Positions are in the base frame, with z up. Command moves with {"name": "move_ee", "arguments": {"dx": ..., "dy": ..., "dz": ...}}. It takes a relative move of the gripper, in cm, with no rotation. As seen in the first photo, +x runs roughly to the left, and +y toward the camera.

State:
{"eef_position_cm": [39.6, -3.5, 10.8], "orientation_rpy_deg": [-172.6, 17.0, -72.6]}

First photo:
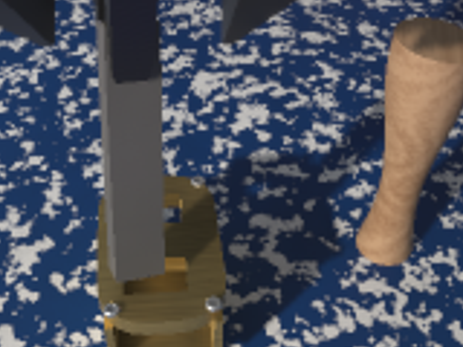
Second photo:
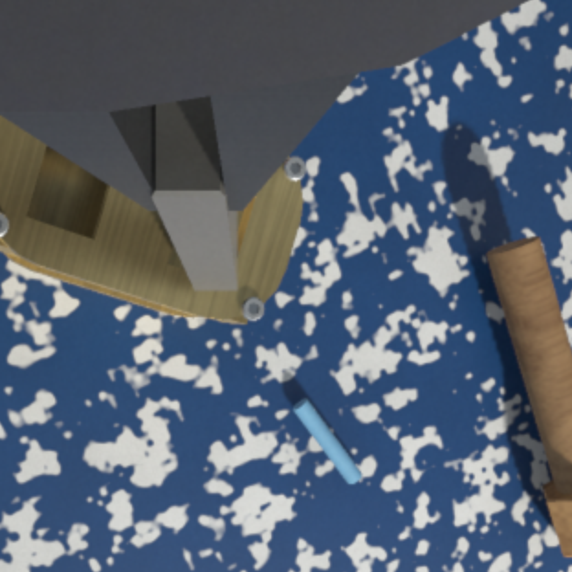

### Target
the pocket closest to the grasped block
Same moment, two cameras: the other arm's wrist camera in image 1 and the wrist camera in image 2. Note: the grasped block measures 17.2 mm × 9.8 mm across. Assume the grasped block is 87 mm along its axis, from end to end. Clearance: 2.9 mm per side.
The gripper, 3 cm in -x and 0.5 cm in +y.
{"name": "move_ee", "arguments": {"dx": -3.0, "dy": 0.5, "dz": 0.0}}
